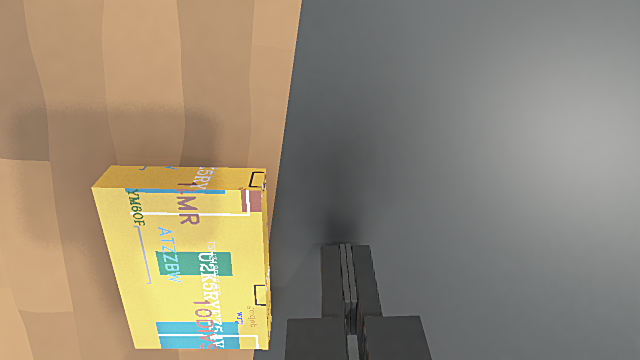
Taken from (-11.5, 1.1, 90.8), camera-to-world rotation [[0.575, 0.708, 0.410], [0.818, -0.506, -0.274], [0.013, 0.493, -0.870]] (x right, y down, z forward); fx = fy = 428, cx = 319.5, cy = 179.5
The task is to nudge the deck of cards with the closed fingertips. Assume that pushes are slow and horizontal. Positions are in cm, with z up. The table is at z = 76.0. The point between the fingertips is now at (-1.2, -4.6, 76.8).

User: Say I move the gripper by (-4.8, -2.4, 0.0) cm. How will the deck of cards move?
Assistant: It slides, and turns counterclockwise by about 30° (seen from above).

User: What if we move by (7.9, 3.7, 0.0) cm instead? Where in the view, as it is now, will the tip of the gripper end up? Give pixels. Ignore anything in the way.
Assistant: (502, 329)

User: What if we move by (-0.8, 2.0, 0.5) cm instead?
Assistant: (377, 230)
